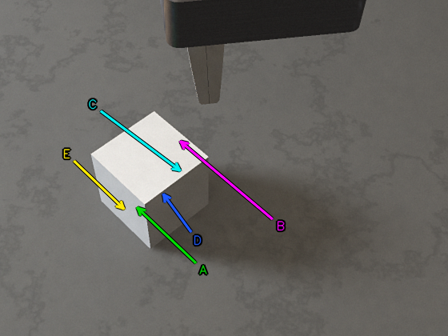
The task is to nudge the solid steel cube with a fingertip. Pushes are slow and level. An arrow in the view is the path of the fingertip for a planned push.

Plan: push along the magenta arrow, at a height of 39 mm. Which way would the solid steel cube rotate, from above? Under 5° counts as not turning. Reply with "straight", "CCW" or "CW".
CCW
